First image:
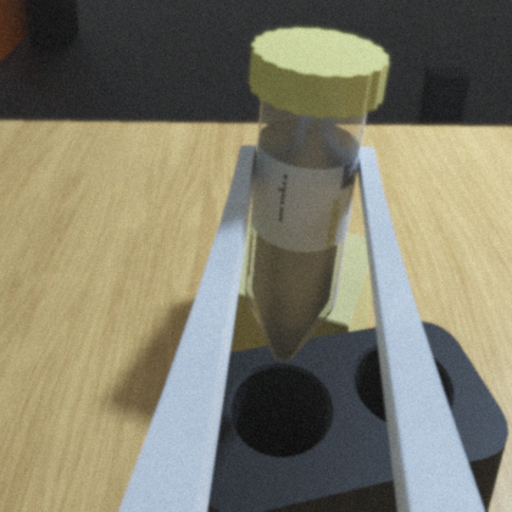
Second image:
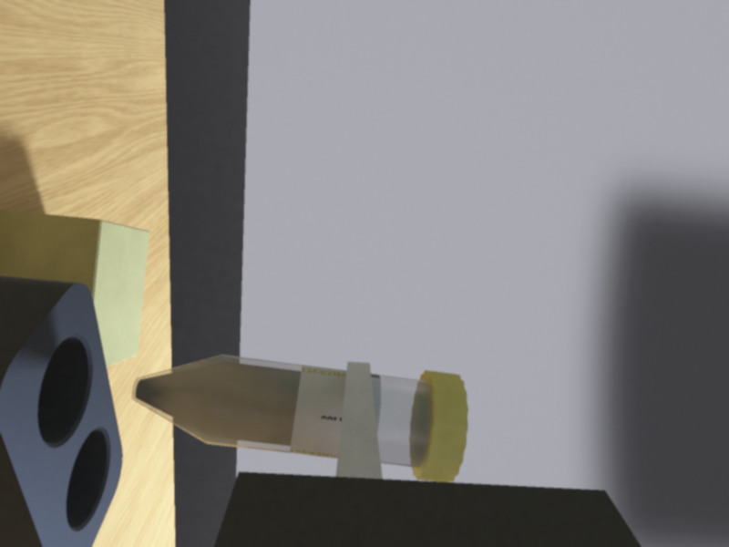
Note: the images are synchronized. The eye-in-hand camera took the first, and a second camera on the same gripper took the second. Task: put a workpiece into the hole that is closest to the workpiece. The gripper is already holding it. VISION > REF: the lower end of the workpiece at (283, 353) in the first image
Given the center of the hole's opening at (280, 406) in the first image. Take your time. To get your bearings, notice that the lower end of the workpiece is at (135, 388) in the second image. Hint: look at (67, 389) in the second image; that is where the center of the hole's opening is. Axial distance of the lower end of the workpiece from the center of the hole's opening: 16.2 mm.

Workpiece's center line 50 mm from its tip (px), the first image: (302, 196)
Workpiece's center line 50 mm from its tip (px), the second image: (320, 410)
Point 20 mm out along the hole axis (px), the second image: (145, 396)
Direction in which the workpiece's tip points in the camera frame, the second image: [-0.99, -0.14, -0.09]
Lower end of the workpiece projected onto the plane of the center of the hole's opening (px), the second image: (74, 383)
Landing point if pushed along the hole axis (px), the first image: (281, 396)

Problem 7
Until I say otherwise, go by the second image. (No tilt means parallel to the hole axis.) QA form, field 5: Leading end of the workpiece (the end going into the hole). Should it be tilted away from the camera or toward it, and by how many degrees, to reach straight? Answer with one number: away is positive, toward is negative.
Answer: 3°

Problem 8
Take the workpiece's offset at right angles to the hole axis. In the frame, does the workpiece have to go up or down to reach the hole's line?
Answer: It has to go down in the frame.

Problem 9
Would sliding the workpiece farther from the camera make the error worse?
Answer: Yes

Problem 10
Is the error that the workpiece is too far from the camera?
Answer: Yes

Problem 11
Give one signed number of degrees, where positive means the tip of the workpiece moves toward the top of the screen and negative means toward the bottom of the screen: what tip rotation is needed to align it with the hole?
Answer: -2

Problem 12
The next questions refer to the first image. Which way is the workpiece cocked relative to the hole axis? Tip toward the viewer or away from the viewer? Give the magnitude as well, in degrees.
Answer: Toward, 1°
